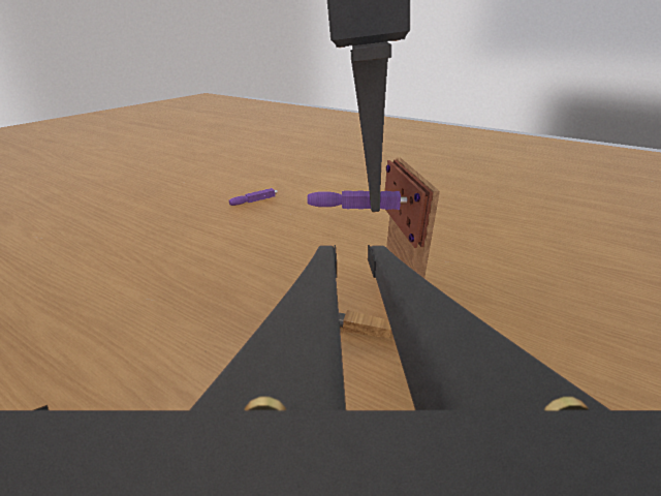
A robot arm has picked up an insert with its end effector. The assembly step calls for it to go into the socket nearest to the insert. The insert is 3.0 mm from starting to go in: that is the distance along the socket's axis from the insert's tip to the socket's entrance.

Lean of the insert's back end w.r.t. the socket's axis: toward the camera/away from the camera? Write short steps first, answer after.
If it were straight, the insert would be seen about 68° from end-on
It's seen about 81° from end-on
Its back end leans 81 - 68 = 13° away from the camera, so its tip points toward the camera
=> away
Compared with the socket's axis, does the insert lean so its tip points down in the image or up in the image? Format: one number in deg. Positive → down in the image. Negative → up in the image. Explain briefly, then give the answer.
Tip at (406, 200)
50 mm back along its center line: (338, 199)
If it were straight, that would be at (340, 205)
The difference has a component of 6.1 px up in the image
At about 1.39 px/mm, that's 6.1 / 1.39 = 4.4 mm
Its back end leans asin(4.4 / 50) = 5° that way, so its tip points down in the image
=> +5
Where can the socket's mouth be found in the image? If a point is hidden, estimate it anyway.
(411, 200)
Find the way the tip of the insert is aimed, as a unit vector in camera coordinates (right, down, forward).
[1.00, 0.02, -0.05]
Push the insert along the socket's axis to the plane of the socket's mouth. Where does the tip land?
(410, 200)
